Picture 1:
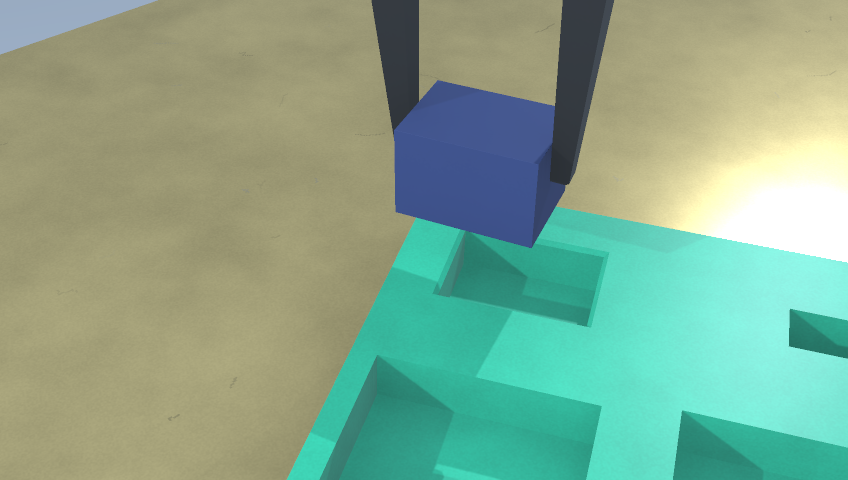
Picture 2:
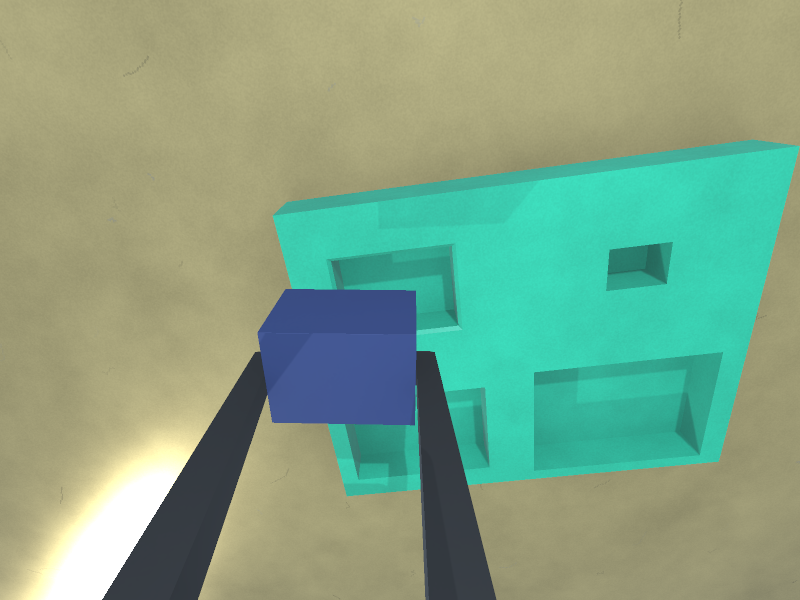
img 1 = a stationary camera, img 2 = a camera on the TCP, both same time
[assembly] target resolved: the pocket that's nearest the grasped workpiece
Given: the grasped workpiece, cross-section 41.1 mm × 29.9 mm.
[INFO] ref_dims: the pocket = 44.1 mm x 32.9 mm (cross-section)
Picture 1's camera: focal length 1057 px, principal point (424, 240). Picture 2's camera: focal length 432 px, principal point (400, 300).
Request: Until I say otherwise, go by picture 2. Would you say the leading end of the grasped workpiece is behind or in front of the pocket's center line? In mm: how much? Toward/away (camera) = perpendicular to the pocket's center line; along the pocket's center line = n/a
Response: 3 mm behind

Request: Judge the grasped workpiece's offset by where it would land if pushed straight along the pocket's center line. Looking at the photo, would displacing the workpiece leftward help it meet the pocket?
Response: No

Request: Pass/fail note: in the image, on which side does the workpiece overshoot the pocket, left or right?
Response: Left

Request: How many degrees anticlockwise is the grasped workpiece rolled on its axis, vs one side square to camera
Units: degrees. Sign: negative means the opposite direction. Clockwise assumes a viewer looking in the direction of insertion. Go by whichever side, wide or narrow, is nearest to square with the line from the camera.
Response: 15

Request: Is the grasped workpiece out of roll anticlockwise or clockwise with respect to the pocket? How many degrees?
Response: 8° clockwise

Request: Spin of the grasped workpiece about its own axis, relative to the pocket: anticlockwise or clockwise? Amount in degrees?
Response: 8° clockwise

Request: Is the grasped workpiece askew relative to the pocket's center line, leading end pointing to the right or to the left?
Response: right

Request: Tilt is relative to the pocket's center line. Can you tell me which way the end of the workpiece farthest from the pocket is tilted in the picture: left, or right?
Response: Left

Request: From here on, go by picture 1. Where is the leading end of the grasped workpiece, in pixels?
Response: (481, 201)

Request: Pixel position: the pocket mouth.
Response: (523, 272)

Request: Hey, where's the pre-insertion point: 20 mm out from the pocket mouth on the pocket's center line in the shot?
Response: (529, 219)

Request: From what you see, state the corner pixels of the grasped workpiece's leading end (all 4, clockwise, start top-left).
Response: (436, 159), (564, 190), (531, 248), (395, 212)

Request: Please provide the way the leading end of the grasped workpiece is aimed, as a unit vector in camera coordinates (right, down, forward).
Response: [0.00, 0.79, 0.61]

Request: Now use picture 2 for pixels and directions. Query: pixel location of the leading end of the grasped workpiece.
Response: (352, 330)

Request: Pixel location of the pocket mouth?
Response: (396, 296)

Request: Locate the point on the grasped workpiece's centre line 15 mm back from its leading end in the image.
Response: (346, 356)

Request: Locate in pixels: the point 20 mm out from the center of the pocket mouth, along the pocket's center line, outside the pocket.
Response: (396, 321)

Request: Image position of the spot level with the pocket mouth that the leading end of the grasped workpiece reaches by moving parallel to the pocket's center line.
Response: (358, 300)

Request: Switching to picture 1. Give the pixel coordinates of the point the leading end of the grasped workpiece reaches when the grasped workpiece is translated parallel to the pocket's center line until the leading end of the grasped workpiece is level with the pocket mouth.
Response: (476, 262)
